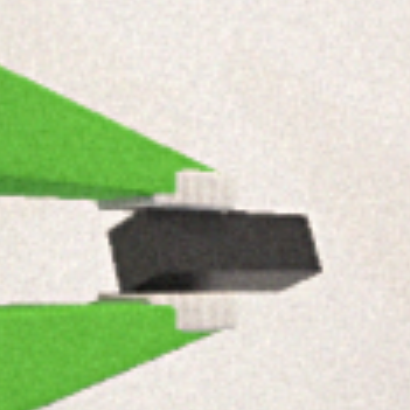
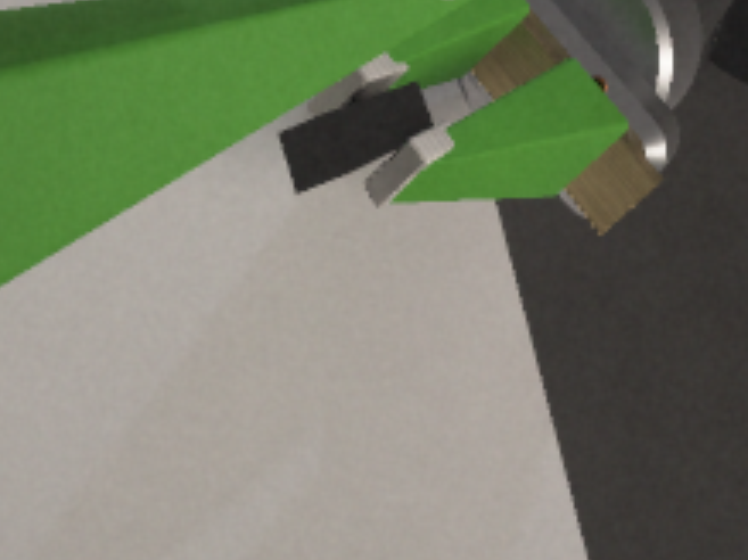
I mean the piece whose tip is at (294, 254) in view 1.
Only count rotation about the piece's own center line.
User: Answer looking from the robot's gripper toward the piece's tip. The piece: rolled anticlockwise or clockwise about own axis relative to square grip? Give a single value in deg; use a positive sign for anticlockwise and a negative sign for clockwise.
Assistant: 20
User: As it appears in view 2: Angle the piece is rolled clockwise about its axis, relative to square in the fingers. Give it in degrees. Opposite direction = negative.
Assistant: 20
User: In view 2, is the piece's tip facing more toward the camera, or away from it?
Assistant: toward
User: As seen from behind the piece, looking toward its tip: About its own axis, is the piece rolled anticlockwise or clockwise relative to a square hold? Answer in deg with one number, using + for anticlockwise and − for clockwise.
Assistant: 20
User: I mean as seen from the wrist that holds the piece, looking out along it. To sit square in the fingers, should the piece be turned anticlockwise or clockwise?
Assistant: clockwise
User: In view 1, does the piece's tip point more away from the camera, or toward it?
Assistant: away
